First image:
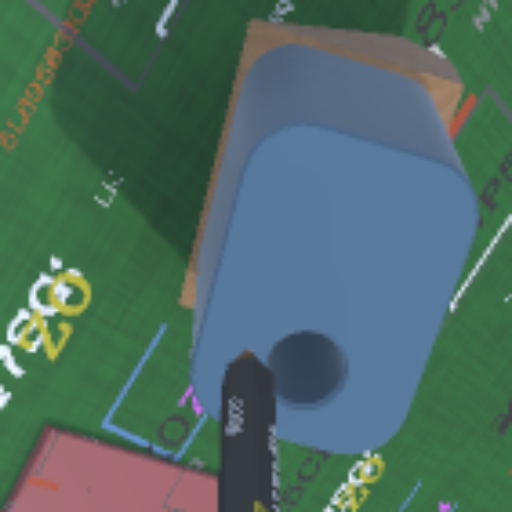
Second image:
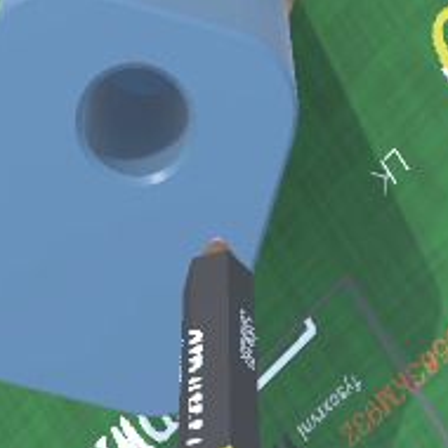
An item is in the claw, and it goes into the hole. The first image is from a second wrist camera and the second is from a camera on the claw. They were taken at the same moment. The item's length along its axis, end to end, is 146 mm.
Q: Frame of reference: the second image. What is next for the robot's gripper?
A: Move the item 12.3 mm left and 10.1 mm toward the camera. Then guide it straight in.
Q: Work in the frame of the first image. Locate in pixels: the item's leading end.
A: (247, 350)
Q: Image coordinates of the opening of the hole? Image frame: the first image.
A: (304, 370)
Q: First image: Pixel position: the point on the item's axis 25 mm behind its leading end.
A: (247, 407)
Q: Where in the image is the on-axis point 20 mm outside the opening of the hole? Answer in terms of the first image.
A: (308, 413)
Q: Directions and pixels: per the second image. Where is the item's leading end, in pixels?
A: (217, 240)
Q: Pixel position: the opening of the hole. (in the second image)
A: (136, 125)
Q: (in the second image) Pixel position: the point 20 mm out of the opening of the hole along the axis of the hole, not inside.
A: (131, 176)
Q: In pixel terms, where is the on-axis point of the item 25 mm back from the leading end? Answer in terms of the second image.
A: (218, 318)
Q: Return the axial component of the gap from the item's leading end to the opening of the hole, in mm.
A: 15.6
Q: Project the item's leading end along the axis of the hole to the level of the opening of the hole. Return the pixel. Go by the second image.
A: (217, 199)
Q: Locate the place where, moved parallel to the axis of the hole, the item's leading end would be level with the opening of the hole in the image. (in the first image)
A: (246, 318)
